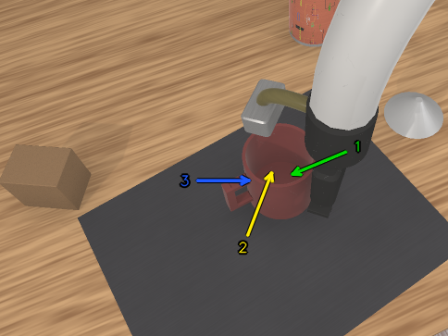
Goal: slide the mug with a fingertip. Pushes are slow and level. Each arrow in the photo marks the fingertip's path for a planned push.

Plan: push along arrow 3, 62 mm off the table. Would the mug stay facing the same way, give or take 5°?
No
